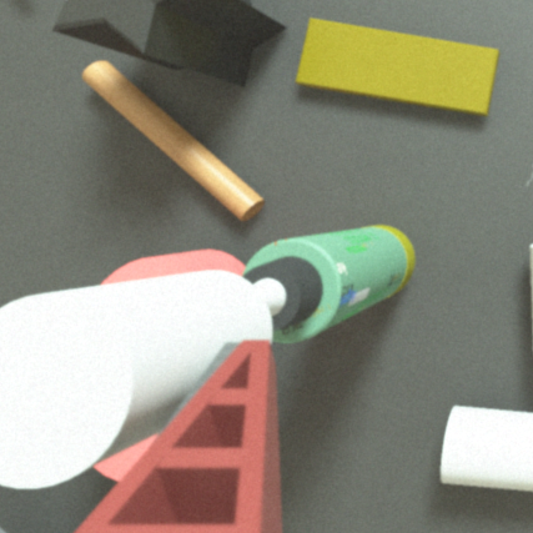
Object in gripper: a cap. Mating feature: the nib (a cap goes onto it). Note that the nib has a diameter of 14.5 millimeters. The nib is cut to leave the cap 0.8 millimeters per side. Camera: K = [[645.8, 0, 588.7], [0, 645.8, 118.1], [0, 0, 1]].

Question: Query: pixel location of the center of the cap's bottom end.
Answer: (209, 335)

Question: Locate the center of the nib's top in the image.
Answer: (250, 303)

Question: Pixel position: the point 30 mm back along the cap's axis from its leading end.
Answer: (46, 387)

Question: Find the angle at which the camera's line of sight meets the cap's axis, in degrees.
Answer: 31 degrees

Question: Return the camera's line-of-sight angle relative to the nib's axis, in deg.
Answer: 27 degrees

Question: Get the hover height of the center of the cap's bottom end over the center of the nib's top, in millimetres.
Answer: 21.4 mm

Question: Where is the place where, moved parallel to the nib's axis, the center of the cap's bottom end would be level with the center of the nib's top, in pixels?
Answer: (274, 311)

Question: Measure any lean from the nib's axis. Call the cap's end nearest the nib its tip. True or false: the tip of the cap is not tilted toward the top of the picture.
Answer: True

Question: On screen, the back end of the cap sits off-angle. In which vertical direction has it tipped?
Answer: Up

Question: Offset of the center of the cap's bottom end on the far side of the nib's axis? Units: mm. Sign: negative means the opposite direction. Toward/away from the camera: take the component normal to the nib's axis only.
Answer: -3.8

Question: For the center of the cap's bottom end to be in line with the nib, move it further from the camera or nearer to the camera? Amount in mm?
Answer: Further, 3.8 mm
